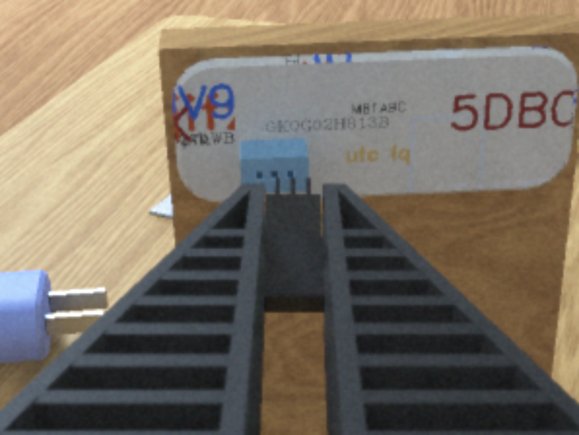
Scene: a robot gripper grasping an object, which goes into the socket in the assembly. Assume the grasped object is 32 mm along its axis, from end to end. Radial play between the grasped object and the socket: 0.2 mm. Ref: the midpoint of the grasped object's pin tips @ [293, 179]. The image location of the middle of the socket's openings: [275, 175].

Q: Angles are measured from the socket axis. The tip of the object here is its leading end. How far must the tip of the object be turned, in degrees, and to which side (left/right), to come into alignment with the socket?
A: 3 degrees, left
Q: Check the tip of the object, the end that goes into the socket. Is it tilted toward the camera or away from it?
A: Toward the camera
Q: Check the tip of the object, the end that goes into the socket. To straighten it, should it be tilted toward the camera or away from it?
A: Away from it
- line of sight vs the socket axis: 26°
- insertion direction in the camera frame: [-0.05, -0.50, 0.87]
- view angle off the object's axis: 34°
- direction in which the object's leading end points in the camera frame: [-0.01, -0.61, 0.79]
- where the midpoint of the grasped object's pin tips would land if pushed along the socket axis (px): [292, 173]
